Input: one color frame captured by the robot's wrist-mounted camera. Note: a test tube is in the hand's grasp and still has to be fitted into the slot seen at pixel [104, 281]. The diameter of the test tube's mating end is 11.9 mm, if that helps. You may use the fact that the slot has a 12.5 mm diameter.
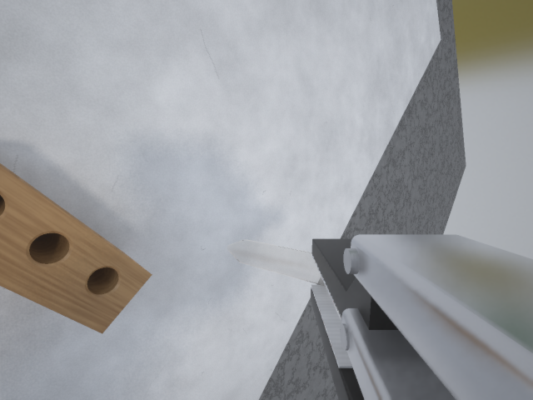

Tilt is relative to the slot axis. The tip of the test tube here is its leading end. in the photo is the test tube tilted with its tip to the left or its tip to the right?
left
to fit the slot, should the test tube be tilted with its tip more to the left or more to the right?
right
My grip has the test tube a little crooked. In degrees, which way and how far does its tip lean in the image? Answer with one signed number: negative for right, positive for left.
8°
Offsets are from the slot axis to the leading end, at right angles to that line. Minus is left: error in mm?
54 mm
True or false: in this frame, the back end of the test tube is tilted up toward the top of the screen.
True
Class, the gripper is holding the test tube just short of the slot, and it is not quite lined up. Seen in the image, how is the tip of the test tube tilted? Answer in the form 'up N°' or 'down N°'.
down 2°
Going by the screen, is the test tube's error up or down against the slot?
The error is up on the screen.
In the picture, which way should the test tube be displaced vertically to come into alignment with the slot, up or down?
Down
